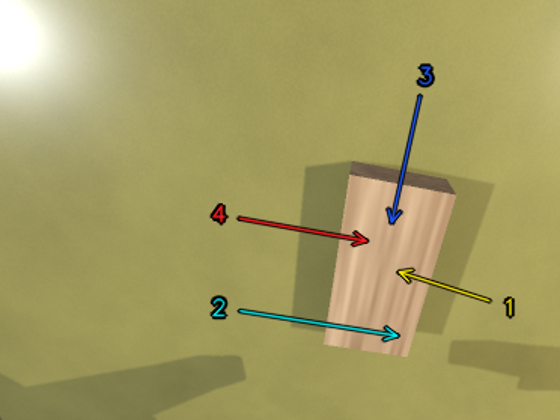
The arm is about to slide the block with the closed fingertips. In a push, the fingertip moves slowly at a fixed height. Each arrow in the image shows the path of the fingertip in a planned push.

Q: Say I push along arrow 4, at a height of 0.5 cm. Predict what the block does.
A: It slides, and turns clockwise by about 20° (seen from above).
